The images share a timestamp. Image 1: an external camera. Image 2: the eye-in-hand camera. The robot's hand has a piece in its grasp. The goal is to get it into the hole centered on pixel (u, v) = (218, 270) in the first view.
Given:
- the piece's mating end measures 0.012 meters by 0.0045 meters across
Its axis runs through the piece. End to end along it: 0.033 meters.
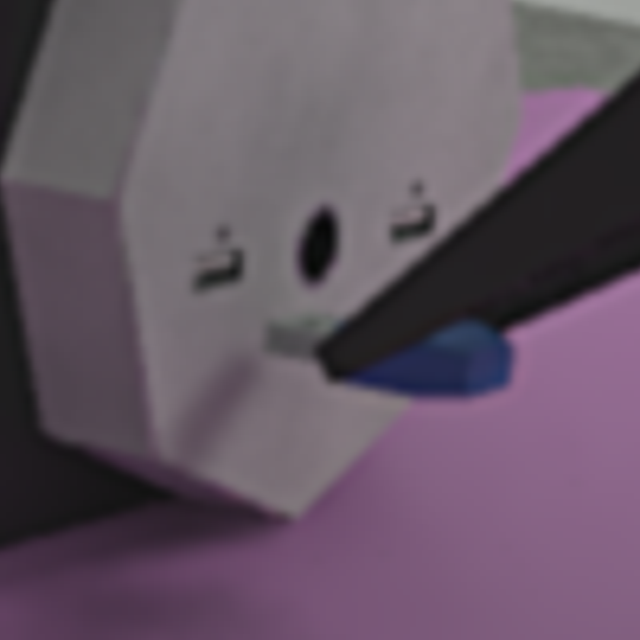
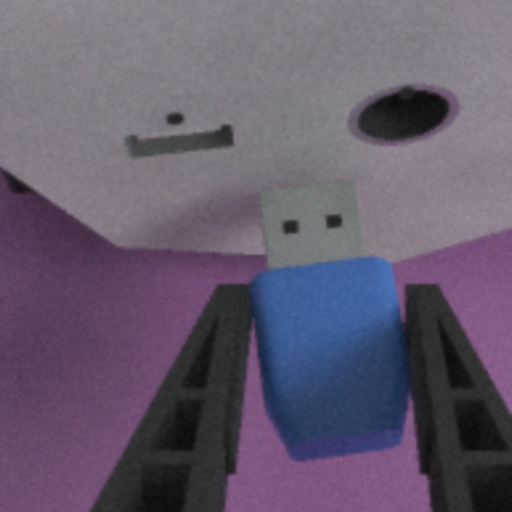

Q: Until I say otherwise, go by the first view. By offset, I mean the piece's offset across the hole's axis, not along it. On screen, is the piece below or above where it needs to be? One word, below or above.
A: below
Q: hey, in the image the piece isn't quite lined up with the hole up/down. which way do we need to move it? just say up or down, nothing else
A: up
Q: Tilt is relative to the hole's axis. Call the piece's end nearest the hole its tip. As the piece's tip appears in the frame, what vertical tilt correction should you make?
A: Tip tilted up
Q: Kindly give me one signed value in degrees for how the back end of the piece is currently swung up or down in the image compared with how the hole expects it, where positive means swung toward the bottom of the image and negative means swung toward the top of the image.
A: -2°
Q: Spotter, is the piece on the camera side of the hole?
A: No
